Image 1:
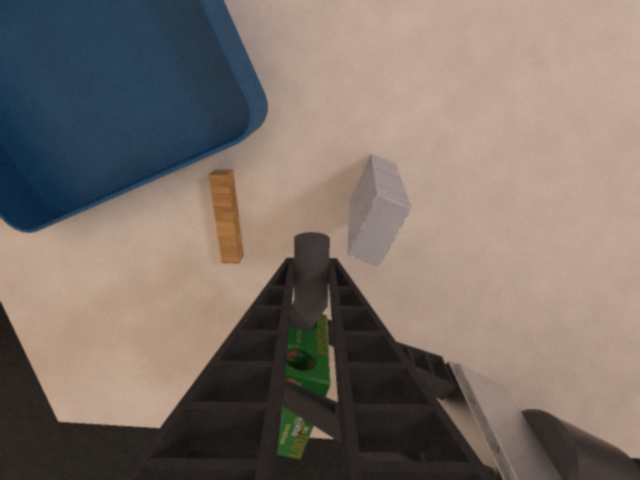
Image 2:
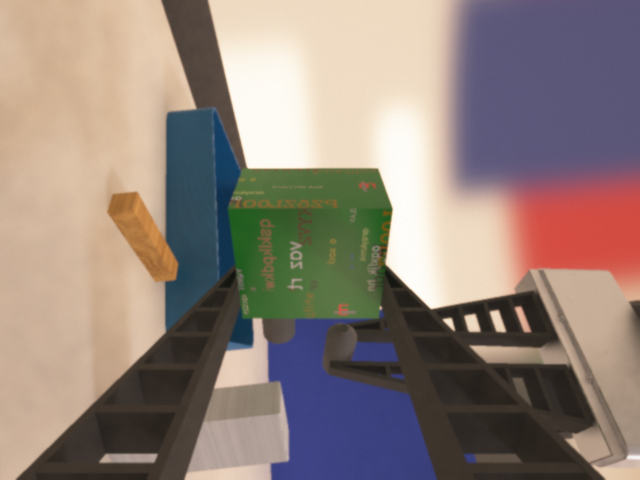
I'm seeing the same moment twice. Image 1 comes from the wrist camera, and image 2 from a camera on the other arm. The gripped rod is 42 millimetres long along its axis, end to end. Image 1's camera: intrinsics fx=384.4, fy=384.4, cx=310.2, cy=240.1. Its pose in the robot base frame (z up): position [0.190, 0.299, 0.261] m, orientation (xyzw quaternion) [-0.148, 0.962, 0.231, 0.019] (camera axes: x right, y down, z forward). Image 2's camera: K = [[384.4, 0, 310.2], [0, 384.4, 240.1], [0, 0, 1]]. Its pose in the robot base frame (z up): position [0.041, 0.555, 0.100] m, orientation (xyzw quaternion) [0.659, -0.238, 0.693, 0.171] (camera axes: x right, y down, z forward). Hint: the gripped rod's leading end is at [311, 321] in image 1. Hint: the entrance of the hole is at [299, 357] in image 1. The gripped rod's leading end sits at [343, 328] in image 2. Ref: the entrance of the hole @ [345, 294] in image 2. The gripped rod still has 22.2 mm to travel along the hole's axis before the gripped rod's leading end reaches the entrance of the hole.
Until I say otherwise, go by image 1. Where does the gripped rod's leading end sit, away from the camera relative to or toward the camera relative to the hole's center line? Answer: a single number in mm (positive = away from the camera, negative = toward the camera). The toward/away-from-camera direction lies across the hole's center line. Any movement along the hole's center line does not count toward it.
-1

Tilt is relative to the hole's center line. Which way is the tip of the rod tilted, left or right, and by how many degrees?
Right, 16 degrees

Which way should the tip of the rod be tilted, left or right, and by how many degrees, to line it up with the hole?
Left, 16 degrees
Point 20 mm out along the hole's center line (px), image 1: [310, 324]
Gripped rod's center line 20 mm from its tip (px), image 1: [311, 283]
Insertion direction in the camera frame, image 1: [-0.28, 0.88, 0.38]
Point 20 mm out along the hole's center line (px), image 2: [343, 325]
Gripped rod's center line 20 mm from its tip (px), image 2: [339, 346]
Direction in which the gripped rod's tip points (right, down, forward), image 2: [0.04, -0.65, -0.76]
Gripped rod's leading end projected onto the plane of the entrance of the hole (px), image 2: [346, 294]
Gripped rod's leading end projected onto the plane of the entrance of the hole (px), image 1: [298, 357]
